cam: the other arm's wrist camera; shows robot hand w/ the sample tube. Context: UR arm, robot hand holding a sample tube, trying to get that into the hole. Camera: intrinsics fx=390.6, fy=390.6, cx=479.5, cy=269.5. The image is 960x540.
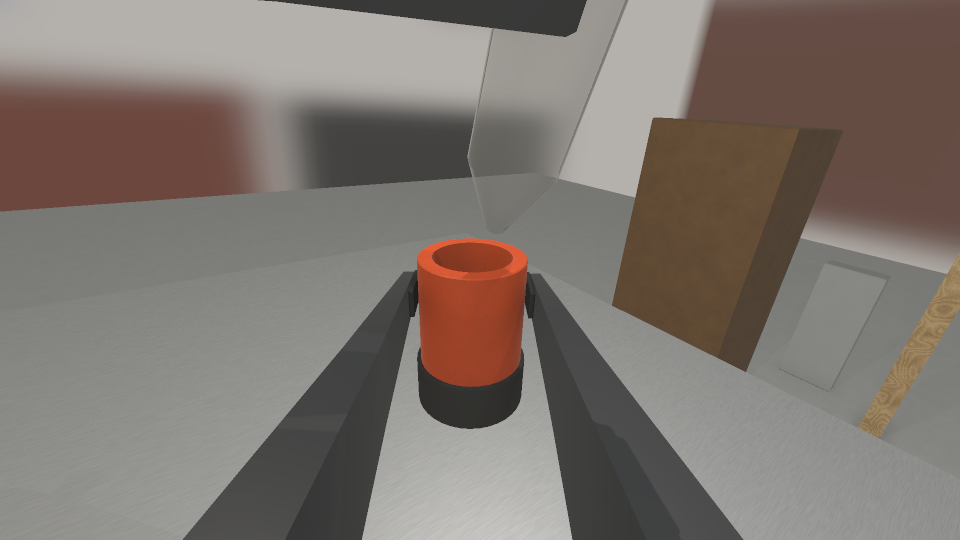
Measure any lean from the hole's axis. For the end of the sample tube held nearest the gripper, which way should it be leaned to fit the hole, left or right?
left

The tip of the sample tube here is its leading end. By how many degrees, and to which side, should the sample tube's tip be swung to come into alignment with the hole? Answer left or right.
10.0 degrees, right

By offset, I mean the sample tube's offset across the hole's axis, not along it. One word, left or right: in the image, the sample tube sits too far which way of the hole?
right

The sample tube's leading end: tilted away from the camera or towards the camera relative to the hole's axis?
away

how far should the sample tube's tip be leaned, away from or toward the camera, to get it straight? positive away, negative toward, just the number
-23.0°

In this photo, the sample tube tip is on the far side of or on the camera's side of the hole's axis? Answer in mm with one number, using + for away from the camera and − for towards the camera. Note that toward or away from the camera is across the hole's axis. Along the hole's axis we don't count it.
-1.1
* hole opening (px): (472, 256)
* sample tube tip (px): (495, 227)
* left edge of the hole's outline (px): (432, 254)
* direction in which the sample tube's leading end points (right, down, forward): [-0.19, 0.67, 0.72]
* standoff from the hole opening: 10.9 mm
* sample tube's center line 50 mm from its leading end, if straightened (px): (502, 54)
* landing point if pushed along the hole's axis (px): (494, 257)
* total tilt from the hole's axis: 25.0°
